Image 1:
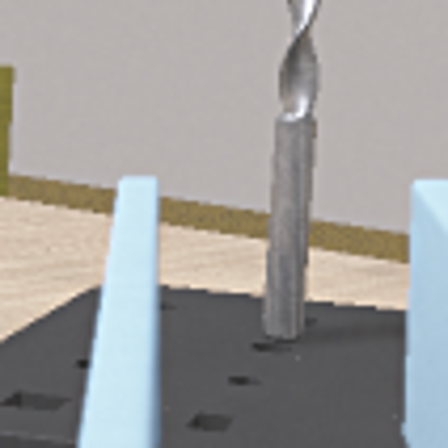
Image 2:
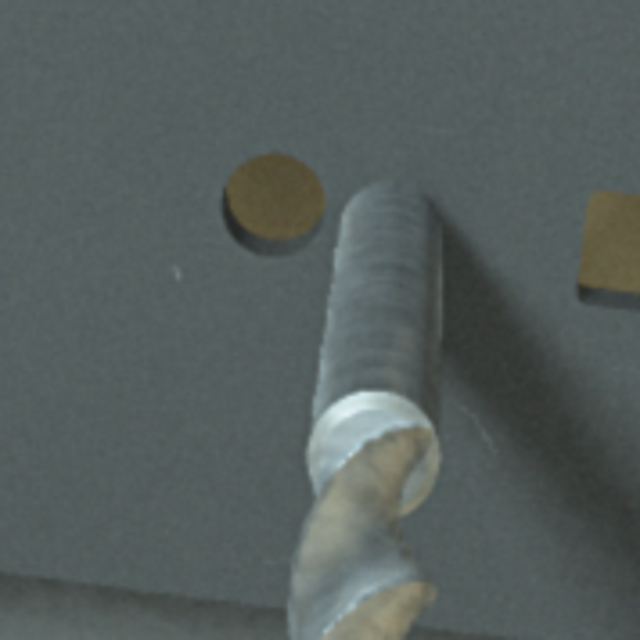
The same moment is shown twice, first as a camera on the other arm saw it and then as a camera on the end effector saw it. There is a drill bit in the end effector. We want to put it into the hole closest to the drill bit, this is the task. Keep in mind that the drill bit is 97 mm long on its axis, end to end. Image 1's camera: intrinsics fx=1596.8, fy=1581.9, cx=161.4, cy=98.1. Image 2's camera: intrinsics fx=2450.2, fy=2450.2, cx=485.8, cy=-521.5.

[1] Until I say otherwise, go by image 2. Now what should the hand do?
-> Move the drill bit 9 mm left. Then guide it straight in.
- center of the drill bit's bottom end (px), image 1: [282, 337]
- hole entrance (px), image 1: [271, 348]
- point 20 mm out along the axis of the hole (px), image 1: [278, 243]
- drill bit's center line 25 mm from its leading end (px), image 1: [290, 211]
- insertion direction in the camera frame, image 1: [-0.06, 1.00, 0.06]
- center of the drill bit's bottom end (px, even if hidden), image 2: [391, 228]
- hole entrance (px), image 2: [273, 205]
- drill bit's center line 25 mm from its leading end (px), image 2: [382, 346]
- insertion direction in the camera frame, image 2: [-0.01, -0.01, 1.00]
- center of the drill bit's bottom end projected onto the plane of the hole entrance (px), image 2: [391, 227]
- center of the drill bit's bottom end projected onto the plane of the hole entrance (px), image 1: [282, 338]
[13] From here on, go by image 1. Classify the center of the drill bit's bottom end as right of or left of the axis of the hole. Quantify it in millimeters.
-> 2 mm right
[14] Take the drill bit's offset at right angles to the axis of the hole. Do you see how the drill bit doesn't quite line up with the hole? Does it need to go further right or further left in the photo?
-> It needs to go further left.
